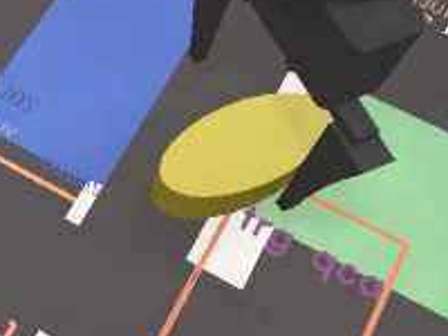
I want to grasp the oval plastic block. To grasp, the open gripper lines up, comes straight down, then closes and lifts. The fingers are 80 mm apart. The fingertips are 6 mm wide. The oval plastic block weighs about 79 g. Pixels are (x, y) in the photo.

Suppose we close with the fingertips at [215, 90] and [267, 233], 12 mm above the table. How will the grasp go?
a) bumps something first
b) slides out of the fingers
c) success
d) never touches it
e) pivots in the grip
c
